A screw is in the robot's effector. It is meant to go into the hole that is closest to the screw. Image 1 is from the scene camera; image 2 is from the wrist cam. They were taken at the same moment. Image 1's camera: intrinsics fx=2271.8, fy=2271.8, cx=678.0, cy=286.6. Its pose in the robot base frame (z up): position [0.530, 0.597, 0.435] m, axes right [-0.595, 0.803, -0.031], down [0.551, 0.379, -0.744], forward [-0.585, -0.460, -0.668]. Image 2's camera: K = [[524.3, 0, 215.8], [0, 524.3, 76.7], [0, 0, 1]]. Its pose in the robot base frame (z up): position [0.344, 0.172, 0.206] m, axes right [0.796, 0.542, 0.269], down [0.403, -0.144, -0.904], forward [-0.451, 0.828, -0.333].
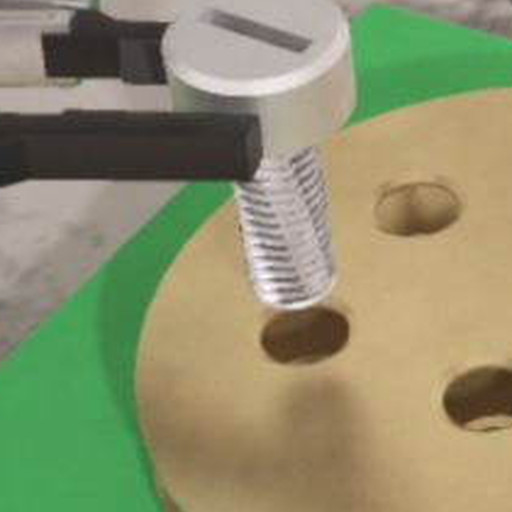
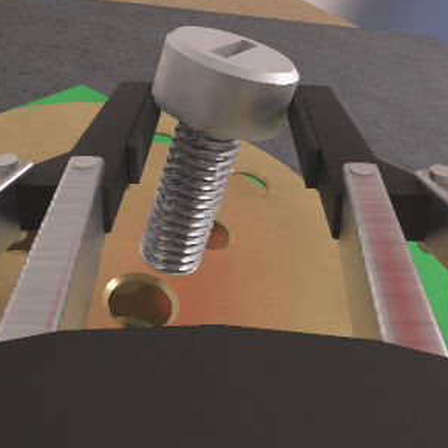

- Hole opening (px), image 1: (304, 329)
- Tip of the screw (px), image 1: (293, 281)
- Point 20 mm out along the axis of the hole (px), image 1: (291, 264)
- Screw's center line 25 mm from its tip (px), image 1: (280, 197)
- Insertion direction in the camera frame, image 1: [0.03, 0.74, 0.67]
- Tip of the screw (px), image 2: (168, 256)
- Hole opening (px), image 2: (141, 300)
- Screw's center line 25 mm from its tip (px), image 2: (190, 188)
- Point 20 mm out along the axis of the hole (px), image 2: (155, 251)
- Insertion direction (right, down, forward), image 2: [-0.27, 0.90, 0.33]
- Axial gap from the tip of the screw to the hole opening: 19 mm
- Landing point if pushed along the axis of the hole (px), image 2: (155, 301)
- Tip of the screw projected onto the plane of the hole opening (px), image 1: (305, 342)

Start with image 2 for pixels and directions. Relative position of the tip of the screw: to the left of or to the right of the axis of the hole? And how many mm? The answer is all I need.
4 mm right

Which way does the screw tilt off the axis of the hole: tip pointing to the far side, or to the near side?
Near side

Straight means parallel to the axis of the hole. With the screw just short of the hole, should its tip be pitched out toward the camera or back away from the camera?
Back away from the camera
